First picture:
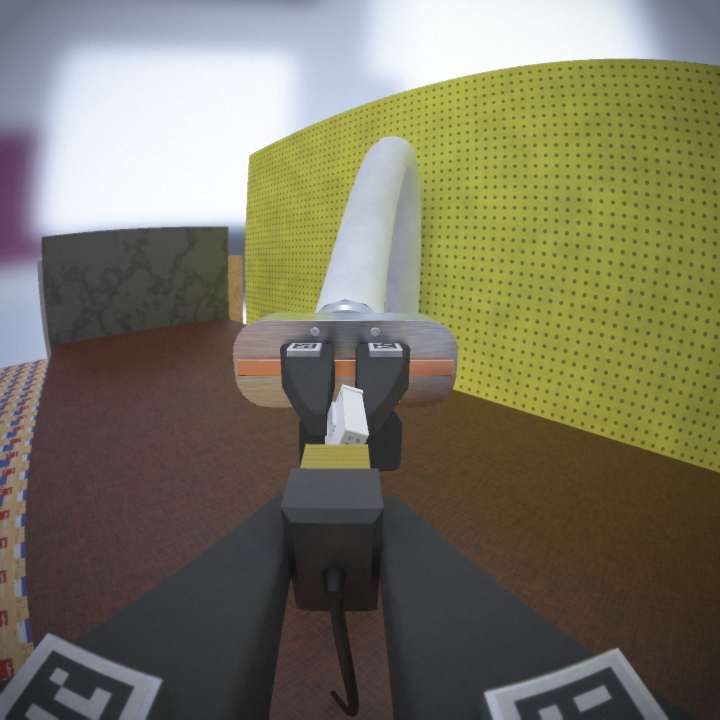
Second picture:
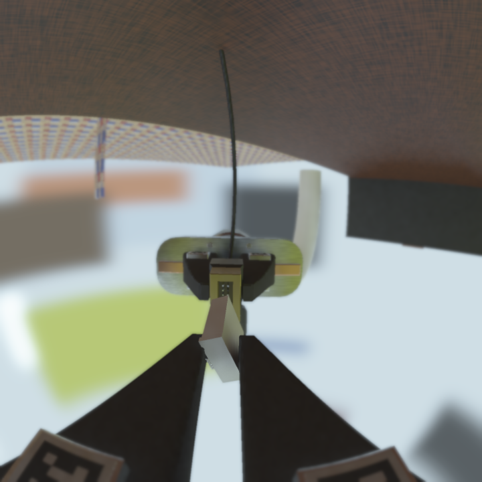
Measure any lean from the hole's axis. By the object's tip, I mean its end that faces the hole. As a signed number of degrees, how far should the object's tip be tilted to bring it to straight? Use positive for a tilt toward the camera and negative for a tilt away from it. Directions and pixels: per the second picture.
-8°
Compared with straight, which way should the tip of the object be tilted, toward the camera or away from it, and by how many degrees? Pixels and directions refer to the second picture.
Away from the camera, 8°
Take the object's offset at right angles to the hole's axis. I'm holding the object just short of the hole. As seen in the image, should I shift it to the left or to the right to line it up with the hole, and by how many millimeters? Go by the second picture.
To the left, 2.0 mm
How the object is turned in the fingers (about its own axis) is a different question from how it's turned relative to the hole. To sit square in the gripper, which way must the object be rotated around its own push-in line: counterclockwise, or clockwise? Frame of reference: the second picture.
It must be rotated clockwise, by 20 degrees.
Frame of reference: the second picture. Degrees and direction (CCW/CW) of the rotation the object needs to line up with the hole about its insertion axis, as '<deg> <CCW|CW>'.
20 CW
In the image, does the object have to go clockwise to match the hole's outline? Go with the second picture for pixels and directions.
Yes.
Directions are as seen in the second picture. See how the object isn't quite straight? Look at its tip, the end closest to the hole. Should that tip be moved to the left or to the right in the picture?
Left
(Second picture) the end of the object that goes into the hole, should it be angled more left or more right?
left
